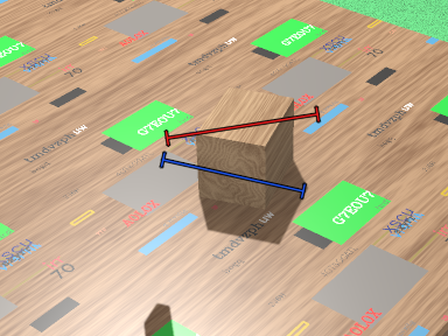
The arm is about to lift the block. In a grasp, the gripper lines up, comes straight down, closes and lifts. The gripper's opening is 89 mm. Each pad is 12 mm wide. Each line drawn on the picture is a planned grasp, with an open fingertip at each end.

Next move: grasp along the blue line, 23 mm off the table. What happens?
It's held firmly, and lifts cleanly.
